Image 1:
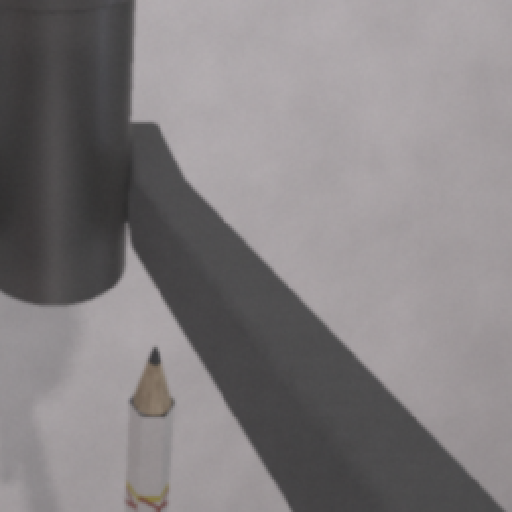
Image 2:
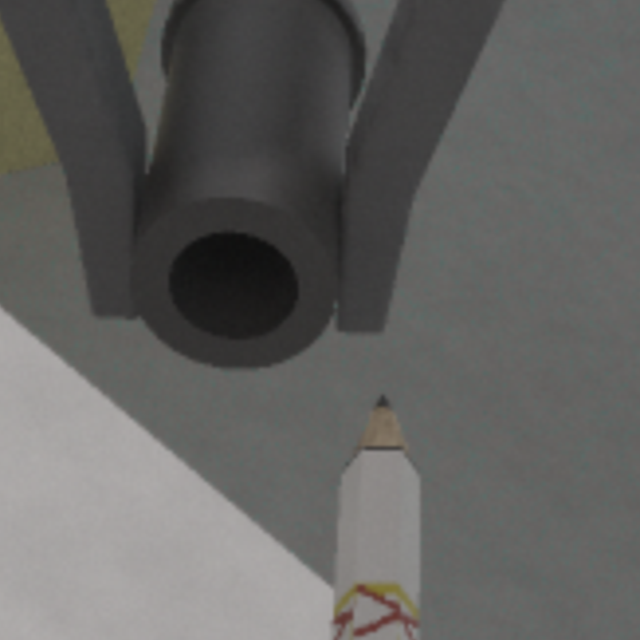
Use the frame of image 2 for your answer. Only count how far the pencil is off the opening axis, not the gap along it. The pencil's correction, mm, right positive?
-15.5 mm
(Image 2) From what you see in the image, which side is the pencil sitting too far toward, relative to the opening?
The right
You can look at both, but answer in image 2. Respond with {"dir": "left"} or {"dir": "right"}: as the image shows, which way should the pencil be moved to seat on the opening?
{"dir": "left"}
